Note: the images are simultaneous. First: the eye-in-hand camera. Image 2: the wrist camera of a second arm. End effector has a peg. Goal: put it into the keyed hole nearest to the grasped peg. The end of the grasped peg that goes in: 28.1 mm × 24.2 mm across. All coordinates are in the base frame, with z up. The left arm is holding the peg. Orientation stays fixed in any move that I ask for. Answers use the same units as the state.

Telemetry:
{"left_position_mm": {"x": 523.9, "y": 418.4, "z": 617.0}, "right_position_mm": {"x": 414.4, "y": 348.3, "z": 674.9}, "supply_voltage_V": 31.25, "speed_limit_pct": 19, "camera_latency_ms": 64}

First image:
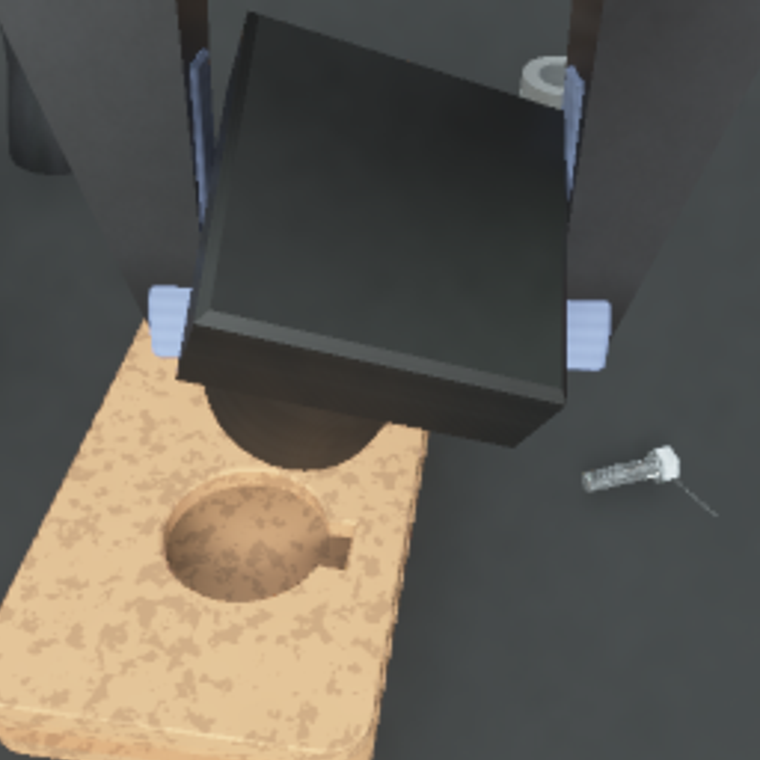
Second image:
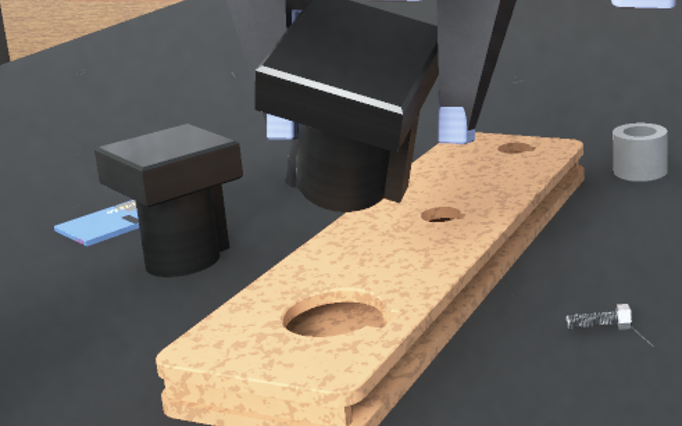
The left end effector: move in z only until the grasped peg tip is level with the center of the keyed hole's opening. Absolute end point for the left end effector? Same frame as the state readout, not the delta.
{"x": 523.9, "y": 418.4, "z": 573.7}
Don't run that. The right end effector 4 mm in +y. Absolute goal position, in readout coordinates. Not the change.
{"x": 414.4, "y": 352.3, "z": 674.9}
